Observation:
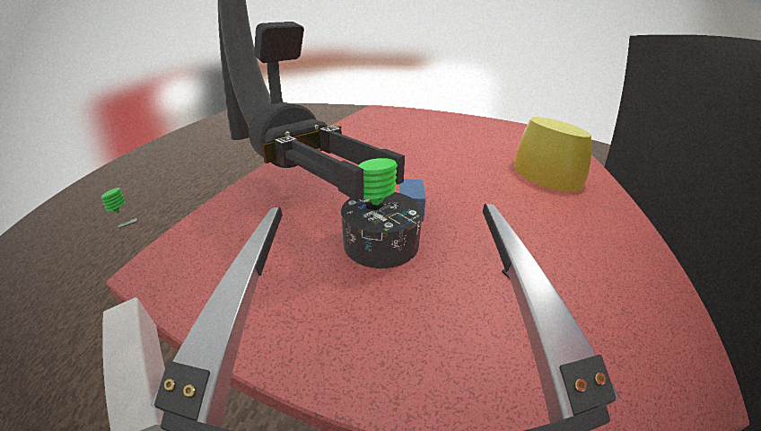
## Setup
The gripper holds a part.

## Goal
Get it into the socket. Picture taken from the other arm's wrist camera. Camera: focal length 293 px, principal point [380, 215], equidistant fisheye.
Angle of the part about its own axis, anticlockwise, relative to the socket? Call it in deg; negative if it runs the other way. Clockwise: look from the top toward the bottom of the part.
0

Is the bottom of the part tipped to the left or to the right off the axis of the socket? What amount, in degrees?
Left, 1°

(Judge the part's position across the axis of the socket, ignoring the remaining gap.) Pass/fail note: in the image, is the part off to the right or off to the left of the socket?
Off to the right

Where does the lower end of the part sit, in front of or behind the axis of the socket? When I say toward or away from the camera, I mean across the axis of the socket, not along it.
In front
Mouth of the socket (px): [374, 205]
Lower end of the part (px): [376, 203]
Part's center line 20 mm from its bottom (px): [377, 179]
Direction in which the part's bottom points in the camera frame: [-0.04, 0.86, 0.51]
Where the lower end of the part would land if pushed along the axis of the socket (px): [376, 214]
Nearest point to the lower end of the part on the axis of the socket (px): [374, 194]
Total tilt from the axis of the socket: 2°
